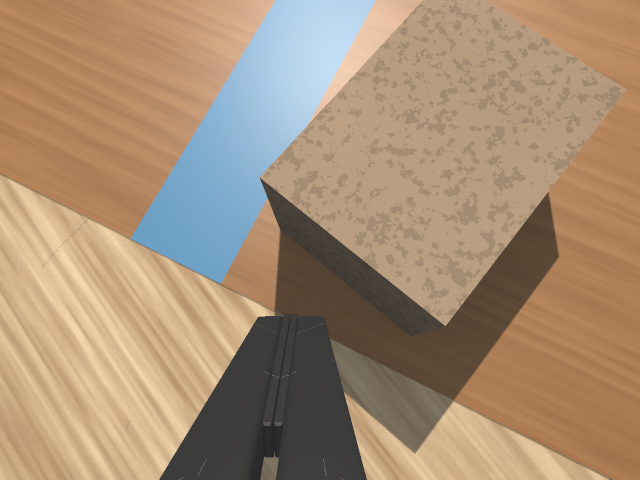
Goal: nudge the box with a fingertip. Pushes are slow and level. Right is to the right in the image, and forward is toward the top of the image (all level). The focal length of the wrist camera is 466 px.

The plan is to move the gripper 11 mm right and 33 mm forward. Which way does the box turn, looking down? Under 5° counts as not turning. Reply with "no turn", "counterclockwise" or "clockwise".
clockwise

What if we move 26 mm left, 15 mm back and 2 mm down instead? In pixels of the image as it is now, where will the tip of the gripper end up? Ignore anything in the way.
(185, 389)

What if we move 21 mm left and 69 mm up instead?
(46, 281)

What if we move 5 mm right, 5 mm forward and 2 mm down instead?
(311, 307)

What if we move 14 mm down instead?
(295, 330)

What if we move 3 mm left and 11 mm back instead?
(279, 373)
